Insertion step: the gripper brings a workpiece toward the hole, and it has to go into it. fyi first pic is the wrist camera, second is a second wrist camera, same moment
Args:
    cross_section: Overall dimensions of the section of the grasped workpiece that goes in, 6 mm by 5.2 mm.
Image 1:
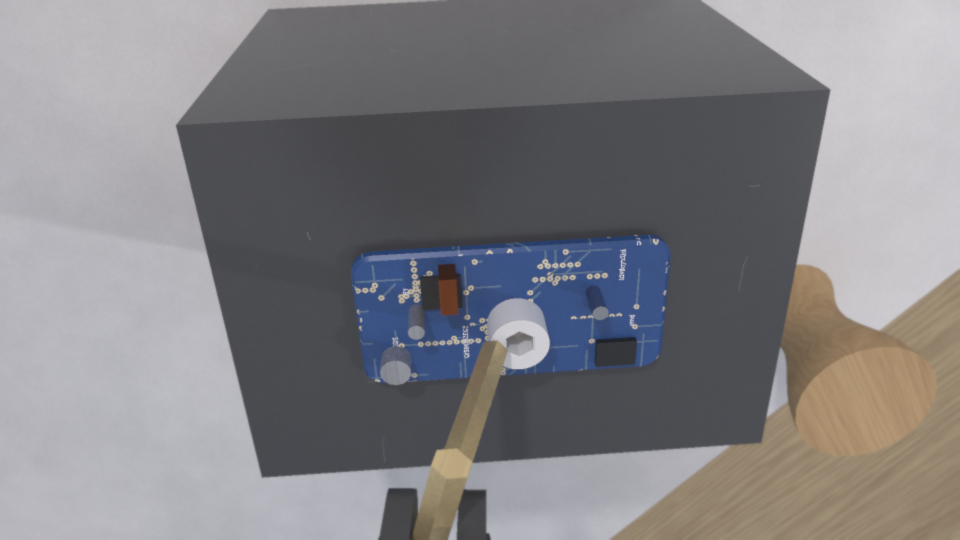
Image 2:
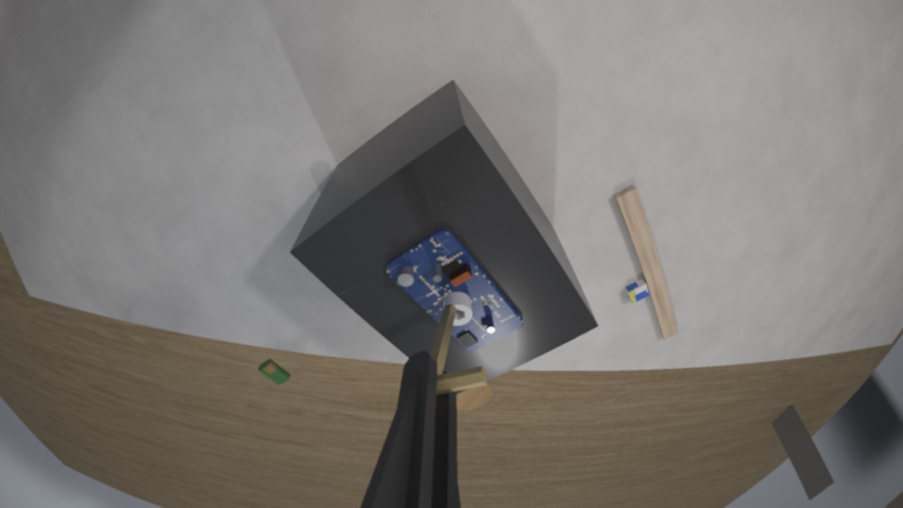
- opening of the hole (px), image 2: (457, 315)
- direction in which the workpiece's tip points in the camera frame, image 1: [0.22, -0.50, 0.84]
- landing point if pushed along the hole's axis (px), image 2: (450, 308)
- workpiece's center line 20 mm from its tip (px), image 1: (472, 414)
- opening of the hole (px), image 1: (519, 345)
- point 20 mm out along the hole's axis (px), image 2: (460, 350)
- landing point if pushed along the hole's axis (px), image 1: (494, 348)
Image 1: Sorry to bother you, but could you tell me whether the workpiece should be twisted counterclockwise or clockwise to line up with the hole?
Counterclockwise
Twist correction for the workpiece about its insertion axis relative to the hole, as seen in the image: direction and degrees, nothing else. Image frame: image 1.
counterclockwise 14.9°
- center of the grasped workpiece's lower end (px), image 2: (450, 309)
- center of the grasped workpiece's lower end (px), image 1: (494, 350)
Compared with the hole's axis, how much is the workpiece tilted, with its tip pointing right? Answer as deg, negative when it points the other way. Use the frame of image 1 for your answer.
15.8
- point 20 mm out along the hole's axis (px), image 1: (531, 409)
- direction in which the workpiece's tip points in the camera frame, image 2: [0.12, -0.36, 0.93]
